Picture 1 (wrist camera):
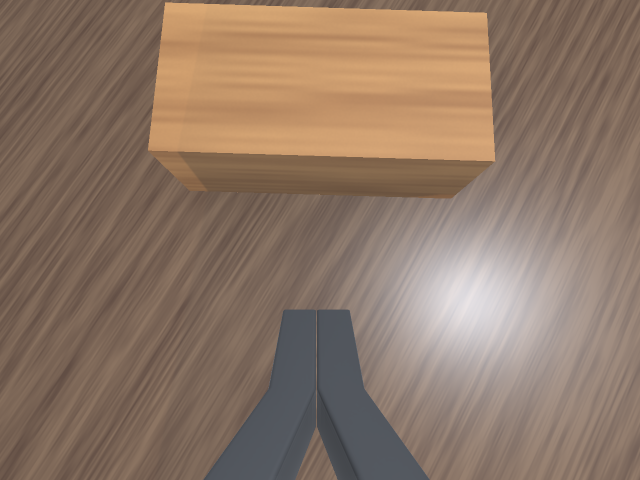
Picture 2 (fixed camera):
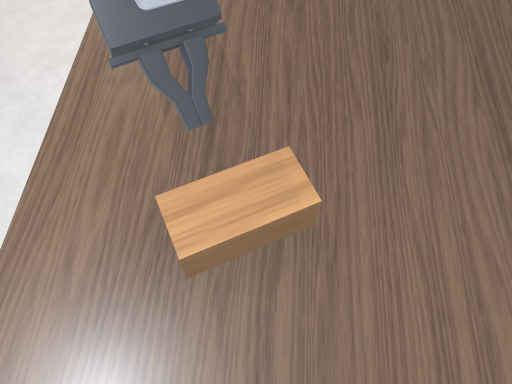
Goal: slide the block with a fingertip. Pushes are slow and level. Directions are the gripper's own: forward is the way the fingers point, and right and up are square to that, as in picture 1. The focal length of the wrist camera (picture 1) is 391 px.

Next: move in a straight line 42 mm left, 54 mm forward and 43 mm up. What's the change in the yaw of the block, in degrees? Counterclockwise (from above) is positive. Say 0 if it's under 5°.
-21

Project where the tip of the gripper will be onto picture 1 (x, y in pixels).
(188, 117)

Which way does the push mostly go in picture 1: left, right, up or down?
up

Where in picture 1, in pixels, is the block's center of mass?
(323, 110)
